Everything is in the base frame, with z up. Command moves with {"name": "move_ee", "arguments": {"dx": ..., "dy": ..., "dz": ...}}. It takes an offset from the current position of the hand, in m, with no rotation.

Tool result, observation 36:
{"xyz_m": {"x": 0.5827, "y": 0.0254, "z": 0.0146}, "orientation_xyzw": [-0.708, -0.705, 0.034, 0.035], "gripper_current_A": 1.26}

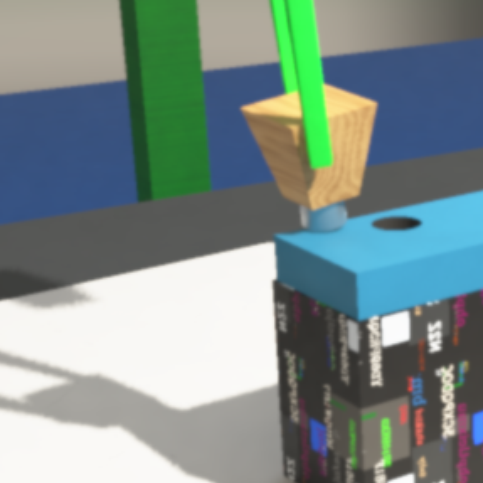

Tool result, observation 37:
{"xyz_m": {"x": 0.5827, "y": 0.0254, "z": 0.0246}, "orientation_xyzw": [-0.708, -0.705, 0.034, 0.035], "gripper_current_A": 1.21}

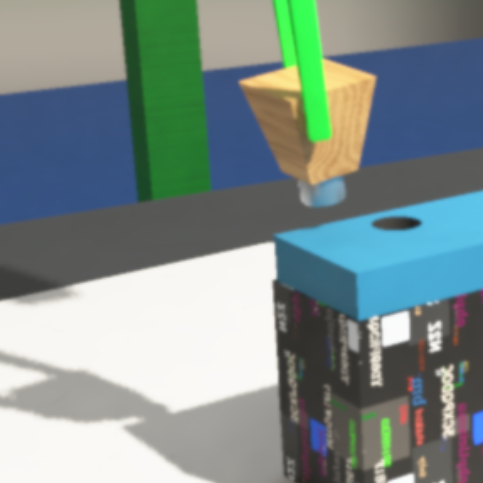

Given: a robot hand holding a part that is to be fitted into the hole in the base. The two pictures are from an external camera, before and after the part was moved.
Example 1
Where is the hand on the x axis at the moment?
0.5827
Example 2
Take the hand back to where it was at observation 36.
{"name": "move_ee", "arguments": {"dx": 0.0000, "dy": 0.0000, "dz": -0.0100}}
